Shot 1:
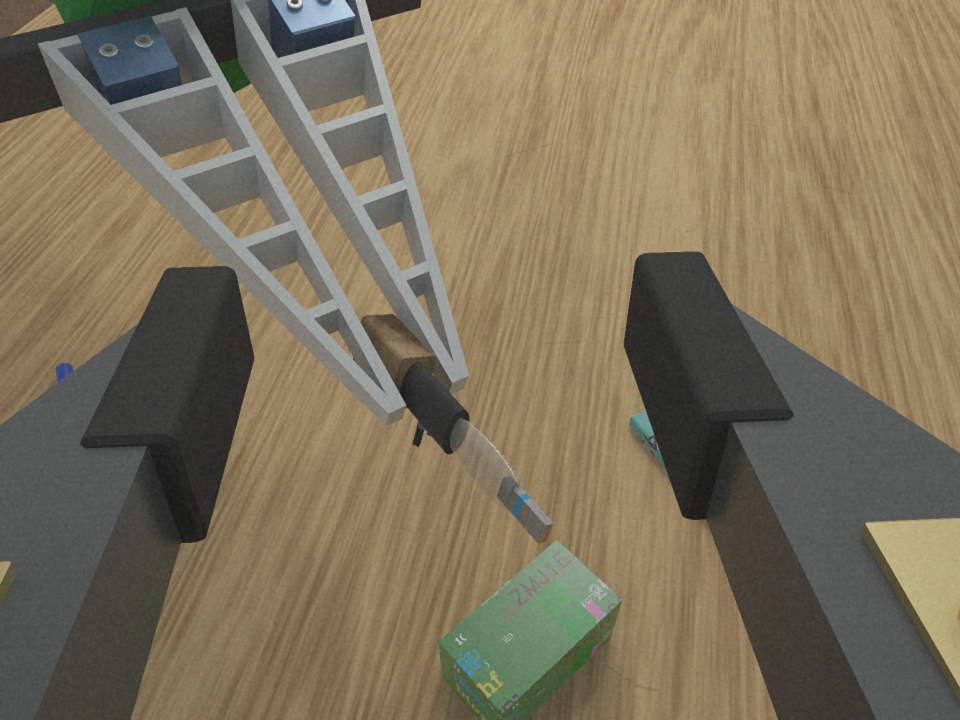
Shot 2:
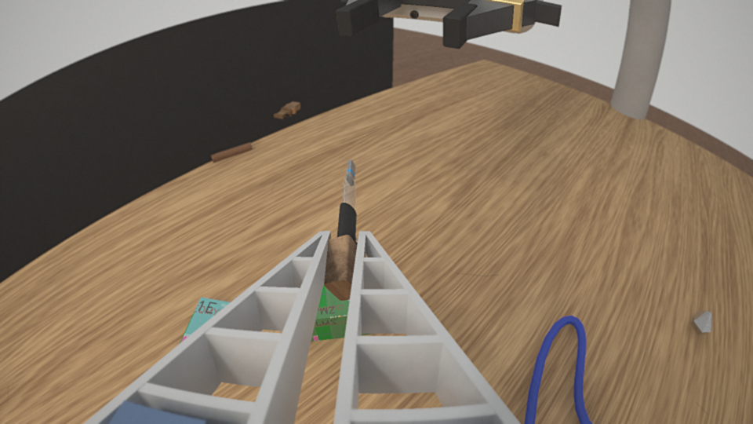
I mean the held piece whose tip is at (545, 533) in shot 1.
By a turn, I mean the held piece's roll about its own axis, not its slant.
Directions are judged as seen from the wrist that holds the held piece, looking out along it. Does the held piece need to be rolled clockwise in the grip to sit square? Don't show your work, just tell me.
yes
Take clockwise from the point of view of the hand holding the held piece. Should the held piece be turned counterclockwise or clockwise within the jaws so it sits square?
clockwise
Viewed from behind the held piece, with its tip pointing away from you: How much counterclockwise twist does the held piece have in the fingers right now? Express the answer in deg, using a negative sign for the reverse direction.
23
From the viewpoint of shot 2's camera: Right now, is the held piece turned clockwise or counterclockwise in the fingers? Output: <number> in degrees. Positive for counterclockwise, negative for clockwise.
23
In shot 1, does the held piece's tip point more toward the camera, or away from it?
toward
